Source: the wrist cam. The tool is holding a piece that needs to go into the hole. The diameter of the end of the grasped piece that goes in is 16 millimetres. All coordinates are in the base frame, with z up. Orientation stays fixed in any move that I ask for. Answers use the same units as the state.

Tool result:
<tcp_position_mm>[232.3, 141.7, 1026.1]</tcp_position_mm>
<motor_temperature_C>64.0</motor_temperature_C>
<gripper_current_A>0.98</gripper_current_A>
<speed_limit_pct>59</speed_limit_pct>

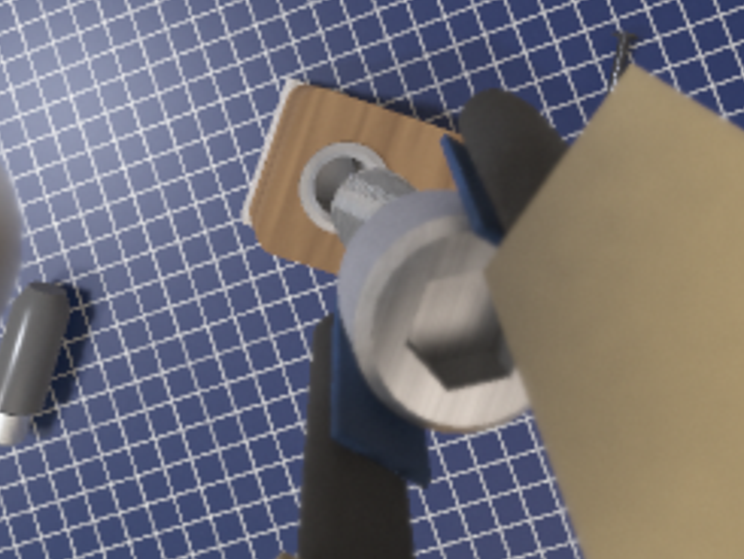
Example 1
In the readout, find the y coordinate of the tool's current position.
141.7 mm

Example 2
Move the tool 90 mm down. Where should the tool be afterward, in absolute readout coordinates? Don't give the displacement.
[232.3, 141.7, 936.1]
